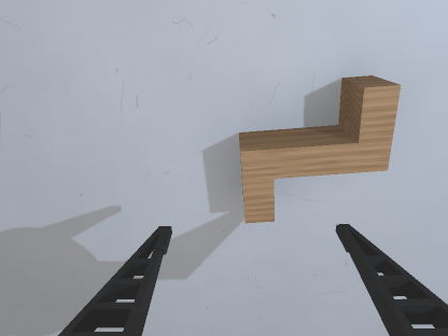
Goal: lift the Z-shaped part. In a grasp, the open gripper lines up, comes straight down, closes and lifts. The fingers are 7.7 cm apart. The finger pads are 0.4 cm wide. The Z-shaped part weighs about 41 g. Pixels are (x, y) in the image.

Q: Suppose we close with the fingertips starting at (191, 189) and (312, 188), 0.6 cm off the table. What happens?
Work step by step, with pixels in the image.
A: Way in: clear.
The fingers overlap it by 2.5 cm from their tips.
Width at the pads: 1.6 cm
Once gripped, the pads press on it head-on.
Weight: about 41 g
Center of mass: (308, 150), 4.1 cm horizontally from the middle of where it's gripped
The pads can hold that.
Answer: It's held firmly, and lifts cleanly.
